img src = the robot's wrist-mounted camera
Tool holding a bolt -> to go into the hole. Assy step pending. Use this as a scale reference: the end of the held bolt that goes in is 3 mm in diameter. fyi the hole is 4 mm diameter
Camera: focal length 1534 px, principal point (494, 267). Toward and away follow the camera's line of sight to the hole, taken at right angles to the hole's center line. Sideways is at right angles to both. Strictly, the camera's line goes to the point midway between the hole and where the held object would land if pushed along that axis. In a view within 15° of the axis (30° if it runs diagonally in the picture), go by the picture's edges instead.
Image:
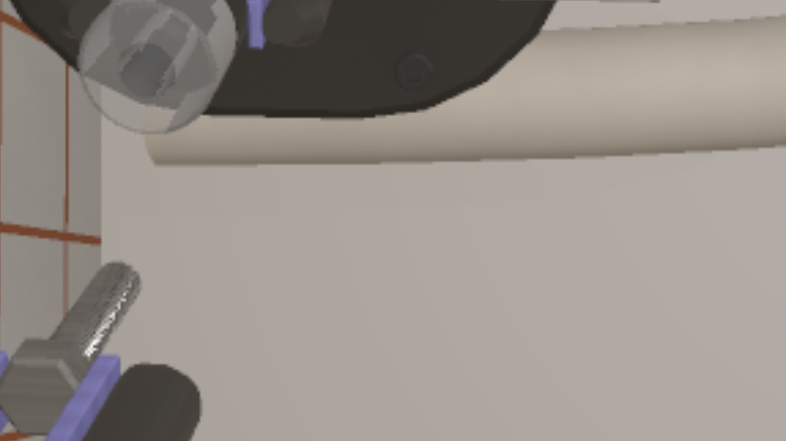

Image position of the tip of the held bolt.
(119, 281)
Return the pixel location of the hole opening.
(146, 70)
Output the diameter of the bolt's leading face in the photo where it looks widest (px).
47 px
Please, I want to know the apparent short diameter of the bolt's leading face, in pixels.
42 px
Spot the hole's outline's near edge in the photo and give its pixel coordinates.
(160, 46)
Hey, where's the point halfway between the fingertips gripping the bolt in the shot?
(56, 383)
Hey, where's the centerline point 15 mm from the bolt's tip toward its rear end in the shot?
(49, 383)
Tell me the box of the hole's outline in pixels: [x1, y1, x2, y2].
[118, 42, 175, 97]
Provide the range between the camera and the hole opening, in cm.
11.2 cm
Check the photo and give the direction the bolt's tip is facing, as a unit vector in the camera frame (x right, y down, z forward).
[0.03, -0.36, 0.93]
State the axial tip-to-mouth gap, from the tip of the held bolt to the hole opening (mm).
14.7 mm
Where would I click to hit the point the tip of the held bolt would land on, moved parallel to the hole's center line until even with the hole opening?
(159, 203)
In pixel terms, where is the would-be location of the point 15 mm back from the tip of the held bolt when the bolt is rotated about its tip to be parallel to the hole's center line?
(64, 387)
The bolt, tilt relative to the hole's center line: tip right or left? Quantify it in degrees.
Right, 3°
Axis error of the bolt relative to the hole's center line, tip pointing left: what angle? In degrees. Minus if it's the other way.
-3
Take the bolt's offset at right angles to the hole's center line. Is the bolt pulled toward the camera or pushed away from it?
pushed
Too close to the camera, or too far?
Too far.
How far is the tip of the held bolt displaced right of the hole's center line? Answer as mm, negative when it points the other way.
5.6
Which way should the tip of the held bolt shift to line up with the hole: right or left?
Left
